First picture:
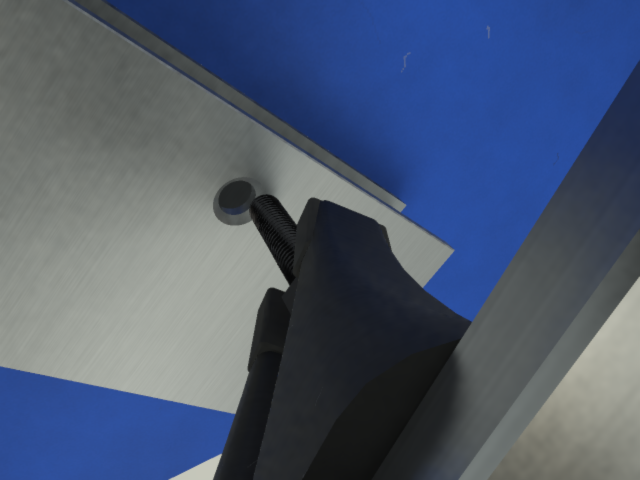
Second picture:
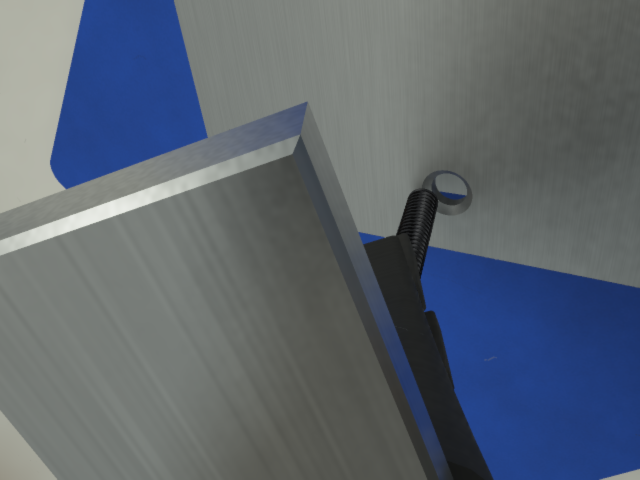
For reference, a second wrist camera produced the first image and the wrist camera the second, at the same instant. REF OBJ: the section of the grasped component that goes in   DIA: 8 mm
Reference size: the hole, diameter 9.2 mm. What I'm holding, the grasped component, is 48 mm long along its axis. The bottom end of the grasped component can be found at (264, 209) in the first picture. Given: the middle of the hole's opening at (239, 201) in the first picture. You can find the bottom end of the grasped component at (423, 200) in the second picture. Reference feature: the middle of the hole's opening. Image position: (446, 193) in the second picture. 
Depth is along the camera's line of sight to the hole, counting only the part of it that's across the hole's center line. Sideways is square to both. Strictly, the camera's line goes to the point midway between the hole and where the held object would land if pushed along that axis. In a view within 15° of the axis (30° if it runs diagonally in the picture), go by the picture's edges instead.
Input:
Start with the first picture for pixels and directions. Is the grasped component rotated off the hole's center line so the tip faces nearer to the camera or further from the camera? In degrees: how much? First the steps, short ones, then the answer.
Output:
If it were straight, the grasped component would be seen about 38° from end-on
It's seen about 26° from end-on
Its back end leans 38 - 26 = 12° nearer to the camera, so its tip points further from the camera
Answer: 12° further
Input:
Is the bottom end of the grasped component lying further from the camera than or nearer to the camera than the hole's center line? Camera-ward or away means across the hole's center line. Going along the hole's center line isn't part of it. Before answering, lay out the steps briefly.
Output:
The first picture: tip at (264, 209), hole at (239, 201)
The second picture: tip at (423, 200), hole at (446, 193)
Let g be the gap along the axis, d the offset away from the first picture's camera, and s the offset to the right in the first picture
s ≈ 3.9 mm
In the first picture it looks 4.6 mm out along the axis: 0.58 g + 0.81 d - 0.02 s = 4.6
In the second picture it looks -4.0 mm across the axis (right is positive): -1.0 d + 0.06 s = -4.0
Solving: g = 2.2 mm, d = 4.2 mm
Answer: Further
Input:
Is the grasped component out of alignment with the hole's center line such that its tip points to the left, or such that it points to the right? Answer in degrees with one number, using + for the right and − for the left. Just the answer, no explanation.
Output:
+1
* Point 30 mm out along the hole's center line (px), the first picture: (289, 277)
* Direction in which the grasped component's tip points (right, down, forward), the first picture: [-0.32, -0.42, 0.85]
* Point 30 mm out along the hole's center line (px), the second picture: (401, 262)
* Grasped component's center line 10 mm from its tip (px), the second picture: (416, 224)
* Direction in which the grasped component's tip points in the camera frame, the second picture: [0.29, -0.62, 0.73]
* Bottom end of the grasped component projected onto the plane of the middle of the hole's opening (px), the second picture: (426, 196)
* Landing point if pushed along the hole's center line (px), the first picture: (261, 204)
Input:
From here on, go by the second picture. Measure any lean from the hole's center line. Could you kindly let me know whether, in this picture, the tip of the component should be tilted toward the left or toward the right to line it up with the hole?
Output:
The tip should be tilted toward the right.
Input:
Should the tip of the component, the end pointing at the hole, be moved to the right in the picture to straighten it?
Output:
Yes
